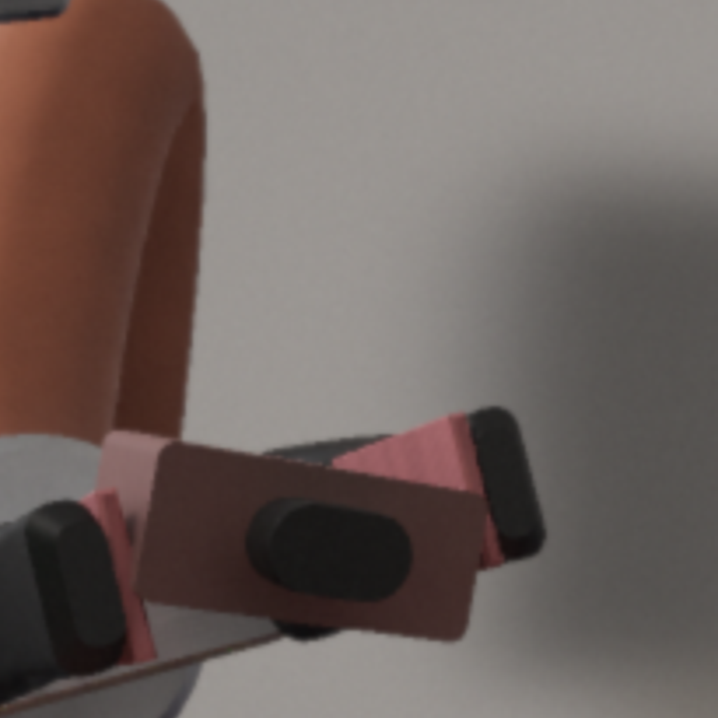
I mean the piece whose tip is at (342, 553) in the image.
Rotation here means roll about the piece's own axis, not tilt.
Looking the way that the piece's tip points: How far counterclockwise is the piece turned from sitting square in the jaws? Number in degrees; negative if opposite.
+21
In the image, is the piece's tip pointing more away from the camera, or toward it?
Toward
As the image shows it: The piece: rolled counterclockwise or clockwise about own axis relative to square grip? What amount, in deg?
21 degrees clockwise
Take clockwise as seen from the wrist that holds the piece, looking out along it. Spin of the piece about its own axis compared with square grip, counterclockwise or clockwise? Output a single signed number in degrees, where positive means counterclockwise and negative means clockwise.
+21
